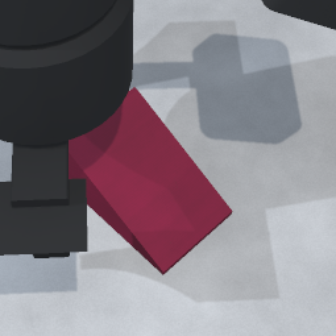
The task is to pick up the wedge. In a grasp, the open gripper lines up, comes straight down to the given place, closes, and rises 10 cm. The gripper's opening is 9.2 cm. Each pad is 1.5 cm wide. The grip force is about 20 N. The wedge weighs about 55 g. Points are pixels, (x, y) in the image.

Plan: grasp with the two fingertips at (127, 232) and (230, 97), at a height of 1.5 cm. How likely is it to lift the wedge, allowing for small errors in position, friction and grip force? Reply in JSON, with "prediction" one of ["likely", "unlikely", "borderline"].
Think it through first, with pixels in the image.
Way in: clear.
The fingers overlap it by 0.7 cm from their tips.
Width at the pads: 4.5 cm
Once gripped, the pads press on it head-on.
Weight: about 55 g
Center of mass: (134, 173), 1.4 cm horizontally from the middle of where it's gripped
The pads can hold that.
Answer: {"prediction": "likely"}
